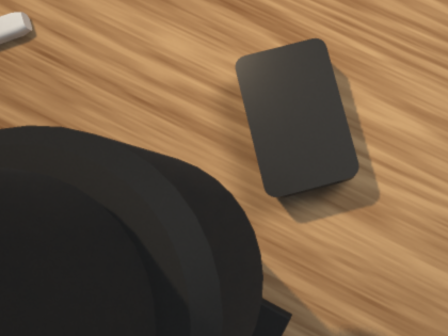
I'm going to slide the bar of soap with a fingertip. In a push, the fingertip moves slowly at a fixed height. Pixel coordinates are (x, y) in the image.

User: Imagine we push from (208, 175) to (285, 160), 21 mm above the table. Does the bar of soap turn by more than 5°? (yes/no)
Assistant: yes
